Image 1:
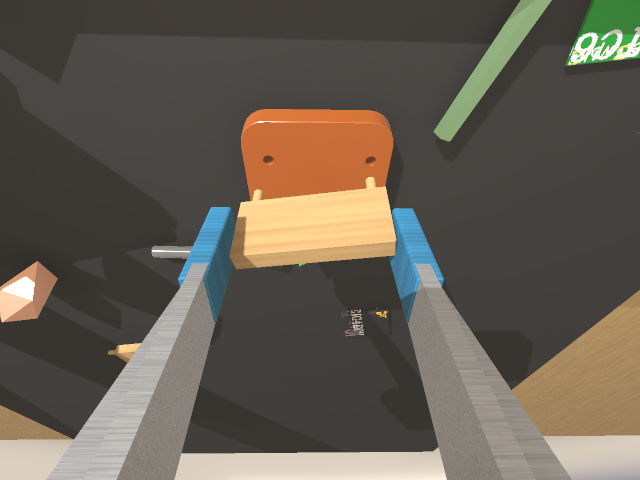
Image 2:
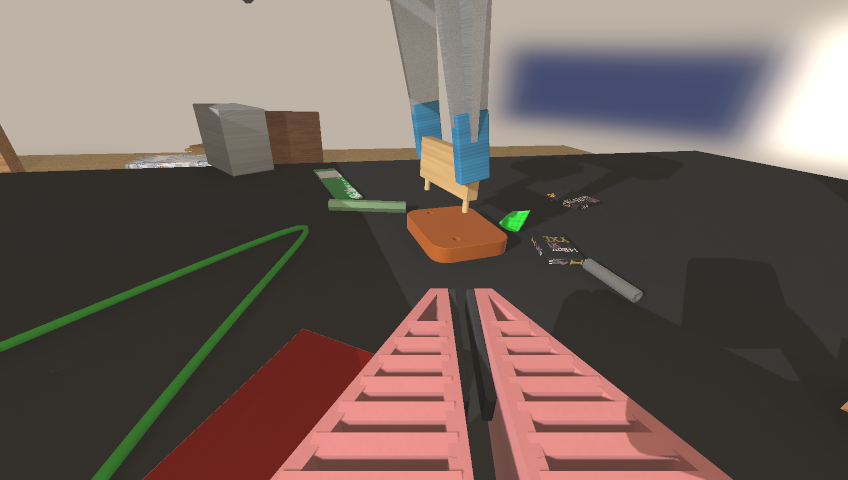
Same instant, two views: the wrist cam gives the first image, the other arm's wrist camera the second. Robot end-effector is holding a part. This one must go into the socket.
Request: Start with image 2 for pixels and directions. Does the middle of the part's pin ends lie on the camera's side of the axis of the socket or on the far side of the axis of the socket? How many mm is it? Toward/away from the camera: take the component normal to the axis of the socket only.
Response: camera's side, 3 mm
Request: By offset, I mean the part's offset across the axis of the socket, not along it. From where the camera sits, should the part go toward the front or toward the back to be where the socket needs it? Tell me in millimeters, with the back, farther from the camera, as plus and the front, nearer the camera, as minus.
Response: +3 mm
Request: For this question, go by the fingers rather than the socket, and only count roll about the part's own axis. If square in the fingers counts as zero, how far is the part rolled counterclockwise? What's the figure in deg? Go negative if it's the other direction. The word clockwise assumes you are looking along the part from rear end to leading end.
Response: 9.2
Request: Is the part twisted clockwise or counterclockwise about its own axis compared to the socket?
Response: counterclockwise
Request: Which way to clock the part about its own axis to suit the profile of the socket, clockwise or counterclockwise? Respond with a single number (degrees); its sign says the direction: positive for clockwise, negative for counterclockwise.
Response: 9.2
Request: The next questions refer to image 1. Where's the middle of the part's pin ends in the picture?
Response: x=313, y=186
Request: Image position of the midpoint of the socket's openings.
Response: x=319, y=160
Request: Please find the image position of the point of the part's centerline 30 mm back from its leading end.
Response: x=312, y=239
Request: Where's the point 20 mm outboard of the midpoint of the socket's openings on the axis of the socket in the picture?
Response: x=320, y=188
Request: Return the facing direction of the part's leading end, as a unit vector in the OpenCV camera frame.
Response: [0.00, -0.74, 0.67]
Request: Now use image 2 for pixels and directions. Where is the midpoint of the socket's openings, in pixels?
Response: x=442, y=224
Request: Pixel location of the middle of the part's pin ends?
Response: x=444, y=200
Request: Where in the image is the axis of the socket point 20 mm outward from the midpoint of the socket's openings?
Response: x=444, y=198
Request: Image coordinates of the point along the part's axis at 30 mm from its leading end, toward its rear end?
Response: x=448, y=157
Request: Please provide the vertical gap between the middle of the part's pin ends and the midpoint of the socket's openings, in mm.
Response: 20 mm
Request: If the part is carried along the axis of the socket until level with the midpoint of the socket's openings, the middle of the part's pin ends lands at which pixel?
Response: x=442, y=226
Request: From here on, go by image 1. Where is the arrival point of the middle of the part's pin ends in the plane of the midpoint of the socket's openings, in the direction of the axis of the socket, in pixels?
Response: x=313, y=158
